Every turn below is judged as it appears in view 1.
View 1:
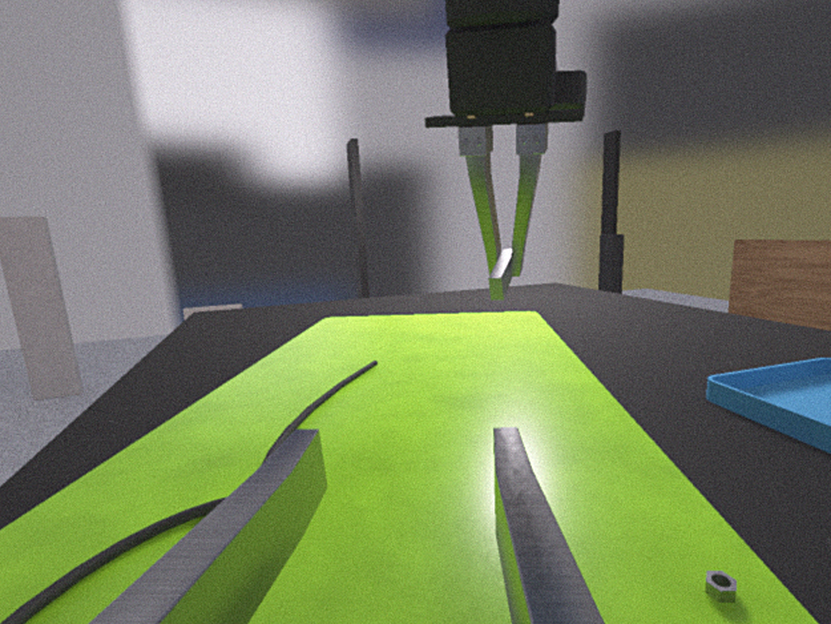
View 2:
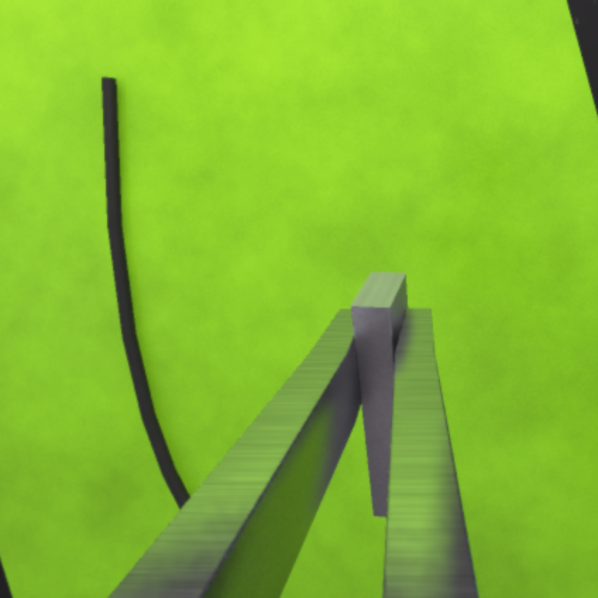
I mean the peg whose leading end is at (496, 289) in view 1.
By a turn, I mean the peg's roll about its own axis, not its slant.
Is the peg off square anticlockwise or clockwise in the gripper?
Anticlockwise
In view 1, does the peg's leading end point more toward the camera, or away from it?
Toward
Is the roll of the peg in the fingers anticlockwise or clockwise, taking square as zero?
Anticlockwise
